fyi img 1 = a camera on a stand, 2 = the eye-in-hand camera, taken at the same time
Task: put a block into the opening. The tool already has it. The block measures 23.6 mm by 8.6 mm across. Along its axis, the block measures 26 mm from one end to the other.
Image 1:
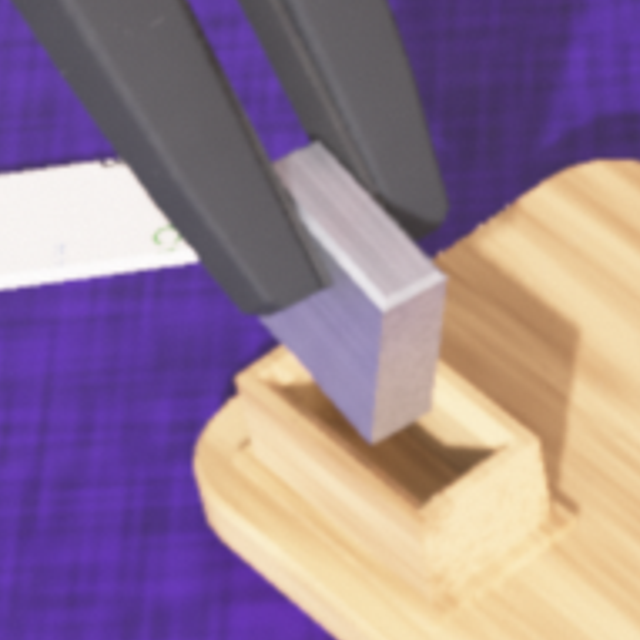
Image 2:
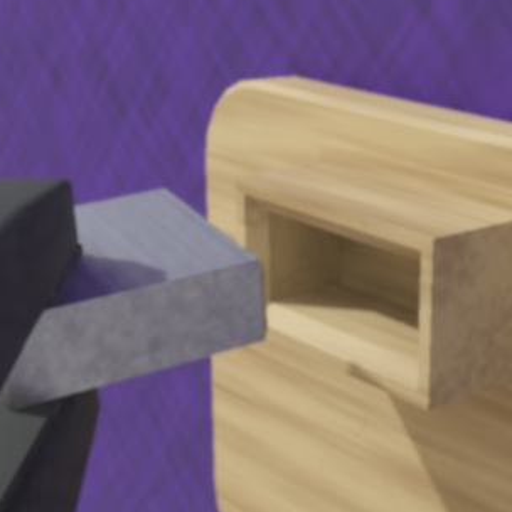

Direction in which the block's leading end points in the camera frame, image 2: [0.84, -0.23, 0.50]
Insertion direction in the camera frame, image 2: [0.71, -0.19, 0.67]
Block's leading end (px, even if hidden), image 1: (340, 363)
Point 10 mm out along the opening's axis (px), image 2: (251, 305)
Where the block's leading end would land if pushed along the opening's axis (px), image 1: (356, 438)
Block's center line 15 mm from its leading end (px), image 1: (346, 281)
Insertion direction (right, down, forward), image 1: [0.08, 0.63, 0.78]
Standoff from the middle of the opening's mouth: 13 mm

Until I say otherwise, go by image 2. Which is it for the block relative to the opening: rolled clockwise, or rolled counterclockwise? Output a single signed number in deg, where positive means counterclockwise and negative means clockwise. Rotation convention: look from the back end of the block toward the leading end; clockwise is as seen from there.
-4

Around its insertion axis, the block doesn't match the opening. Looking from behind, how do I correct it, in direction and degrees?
Counter-clockwise by 4°
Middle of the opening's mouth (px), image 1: (385, 407)

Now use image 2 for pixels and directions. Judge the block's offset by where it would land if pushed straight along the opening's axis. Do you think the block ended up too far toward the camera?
Yes

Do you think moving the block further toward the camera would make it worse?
Yes

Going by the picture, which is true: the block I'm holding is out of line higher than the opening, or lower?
higher

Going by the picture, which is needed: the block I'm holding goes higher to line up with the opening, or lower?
lower
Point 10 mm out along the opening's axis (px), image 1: (373, 350)
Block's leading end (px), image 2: (219, 258)
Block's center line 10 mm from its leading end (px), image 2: (125, 280)

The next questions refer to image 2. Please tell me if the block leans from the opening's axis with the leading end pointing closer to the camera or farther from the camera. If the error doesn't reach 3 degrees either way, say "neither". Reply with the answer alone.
Closer
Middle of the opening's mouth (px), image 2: (326, 286)
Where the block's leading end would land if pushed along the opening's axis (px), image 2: (318, 237)

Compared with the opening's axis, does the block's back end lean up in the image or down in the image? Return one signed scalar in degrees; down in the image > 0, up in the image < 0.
1
